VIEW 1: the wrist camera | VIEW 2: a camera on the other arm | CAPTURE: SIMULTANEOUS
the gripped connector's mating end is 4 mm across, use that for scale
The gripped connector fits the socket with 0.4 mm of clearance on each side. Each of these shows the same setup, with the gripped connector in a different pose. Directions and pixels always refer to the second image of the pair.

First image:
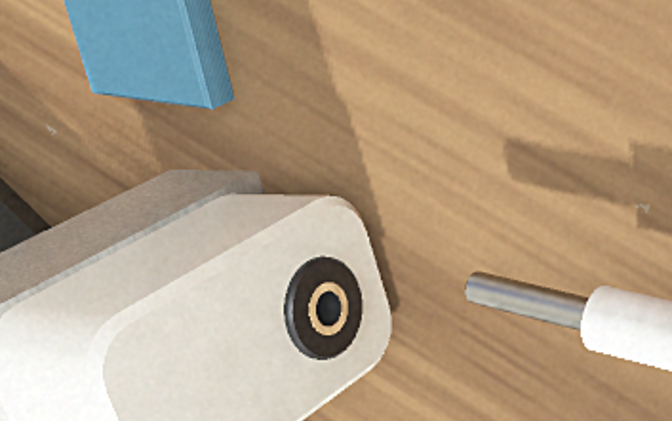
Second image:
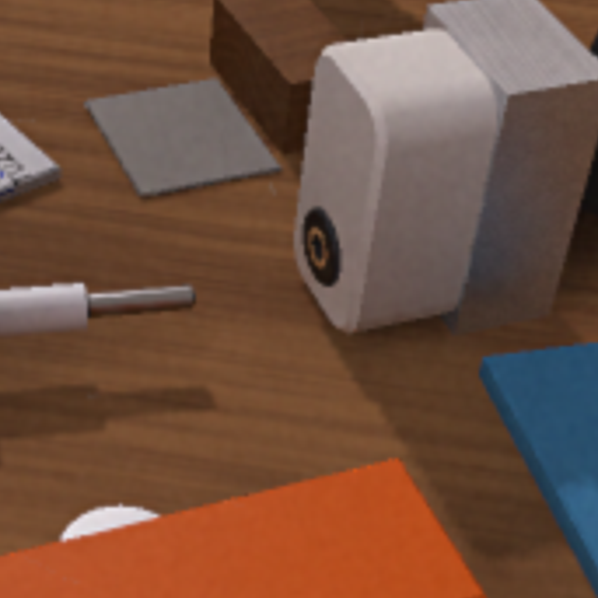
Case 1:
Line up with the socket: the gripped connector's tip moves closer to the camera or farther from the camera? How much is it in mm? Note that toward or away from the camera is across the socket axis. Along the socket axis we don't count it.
1.3 mm farther

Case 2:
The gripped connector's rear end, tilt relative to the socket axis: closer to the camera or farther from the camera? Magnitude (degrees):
8° farther
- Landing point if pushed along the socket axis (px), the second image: (325, 270)
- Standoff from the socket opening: 23.7 mm

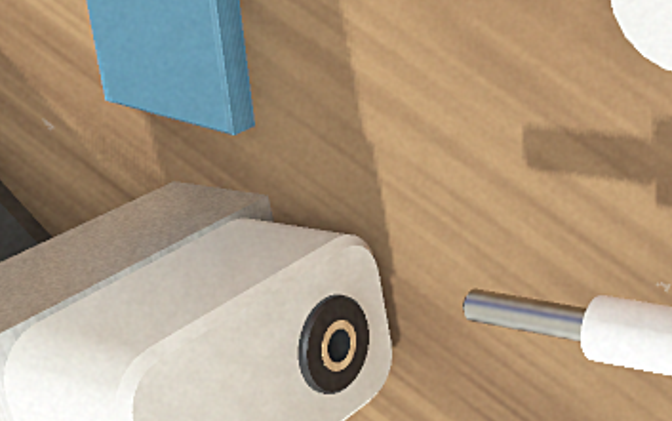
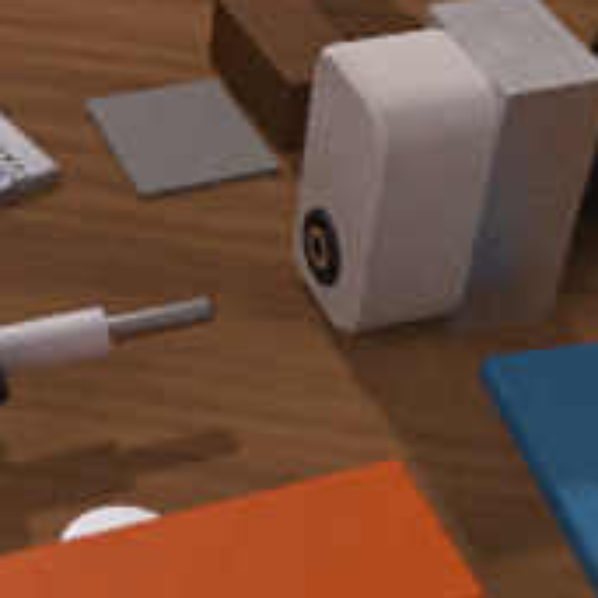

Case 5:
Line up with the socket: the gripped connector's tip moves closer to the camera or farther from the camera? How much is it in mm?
8.3 mm farther

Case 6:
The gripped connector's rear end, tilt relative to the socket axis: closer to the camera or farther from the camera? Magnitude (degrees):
0°
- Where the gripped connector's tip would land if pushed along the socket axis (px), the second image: (344, 282)
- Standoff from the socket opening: 23.6 mm

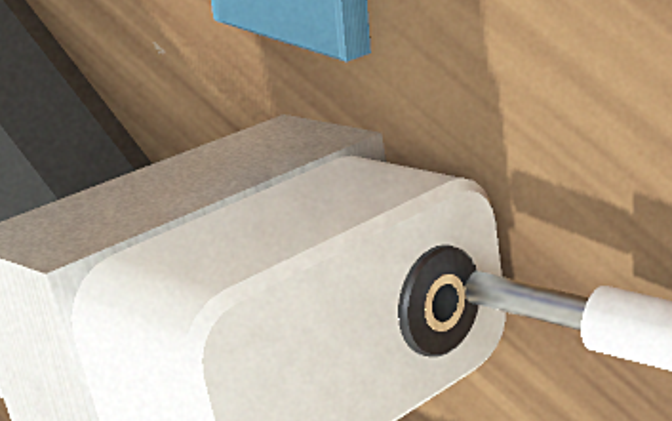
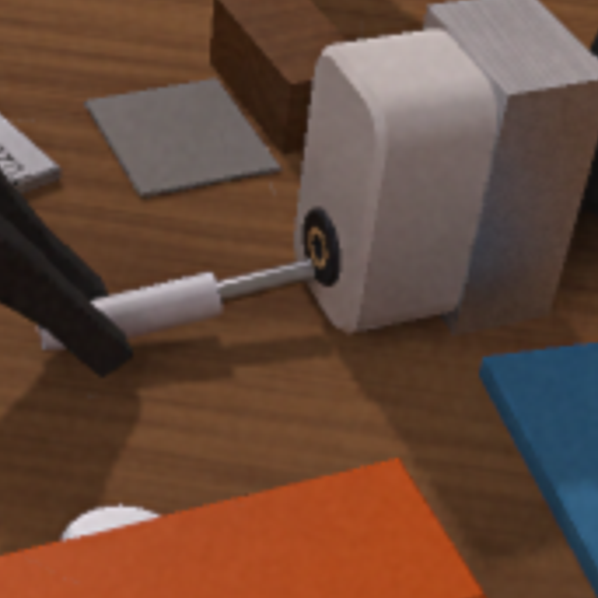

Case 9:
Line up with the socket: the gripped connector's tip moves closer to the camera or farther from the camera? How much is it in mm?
2.8 mm closer

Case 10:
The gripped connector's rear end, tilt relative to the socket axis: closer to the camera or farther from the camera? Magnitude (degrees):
6° farther
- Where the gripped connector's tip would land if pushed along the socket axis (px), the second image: (315, 269)
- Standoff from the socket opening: 0.3 mm

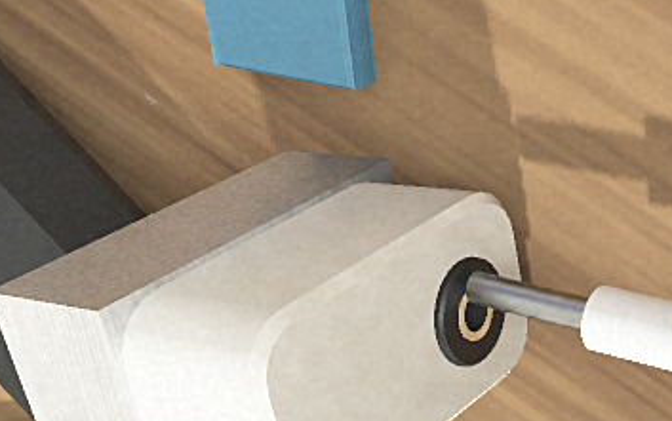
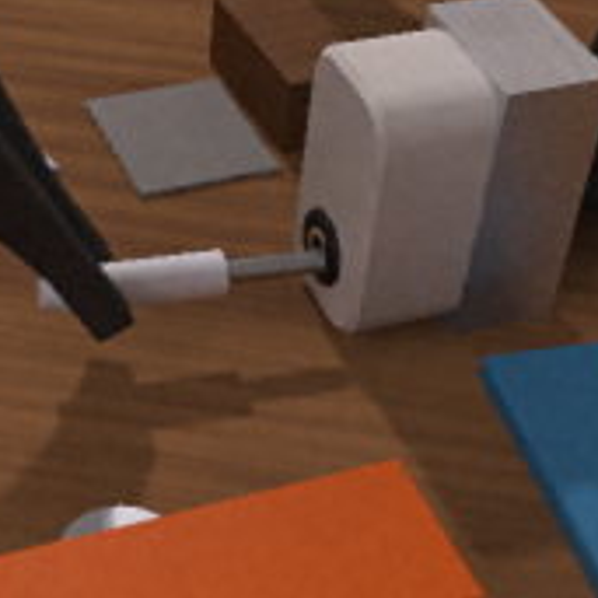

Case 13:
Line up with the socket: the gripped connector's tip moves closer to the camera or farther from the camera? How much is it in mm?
2.9 mm farther

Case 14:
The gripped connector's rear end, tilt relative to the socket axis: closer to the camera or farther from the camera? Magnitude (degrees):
4° farther
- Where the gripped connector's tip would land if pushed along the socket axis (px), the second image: (326, 260)
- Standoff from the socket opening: 0.3 mm

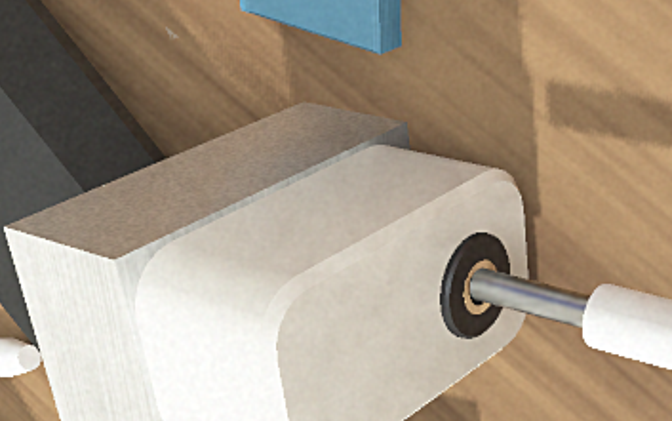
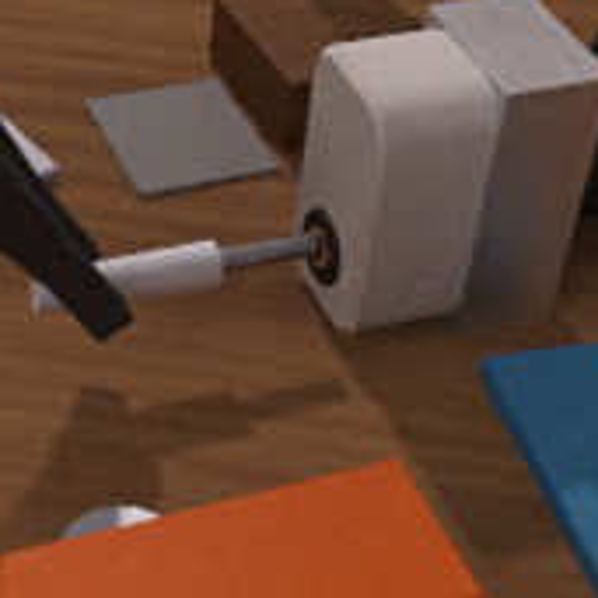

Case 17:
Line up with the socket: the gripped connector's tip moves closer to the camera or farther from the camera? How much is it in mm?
4.2 mm farther

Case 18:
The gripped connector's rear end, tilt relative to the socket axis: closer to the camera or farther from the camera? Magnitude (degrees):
0°
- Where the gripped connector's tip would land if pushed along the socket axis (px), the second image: (326, 241)
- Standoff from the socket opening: 2.1 mm

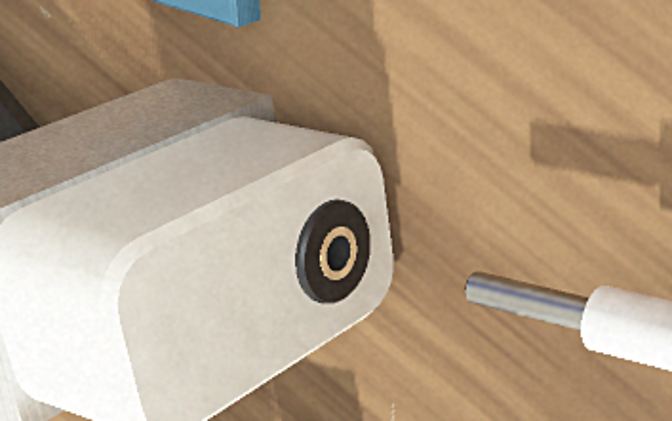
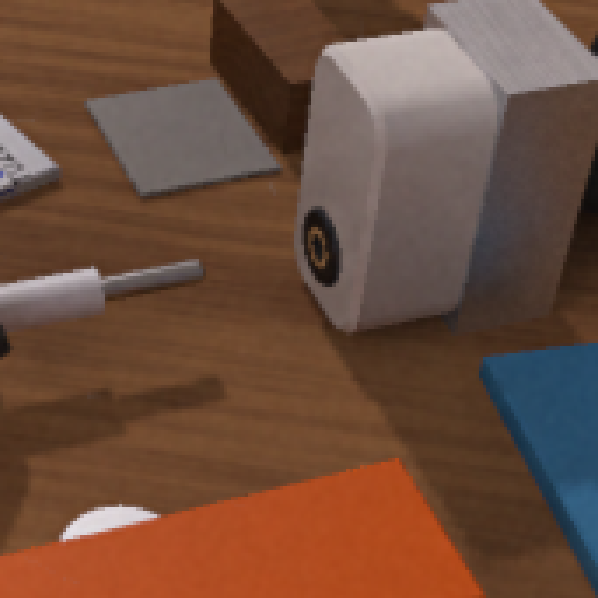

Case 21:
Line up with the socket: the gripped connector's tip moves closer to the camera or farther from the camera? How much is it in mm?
0.0 mm

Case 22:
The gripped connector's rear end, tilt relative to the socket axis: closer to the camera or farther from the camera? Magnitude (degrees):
0°
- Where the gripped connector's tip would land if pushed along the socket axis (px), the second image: (317, 247)
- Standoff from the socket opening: 21.1 mm
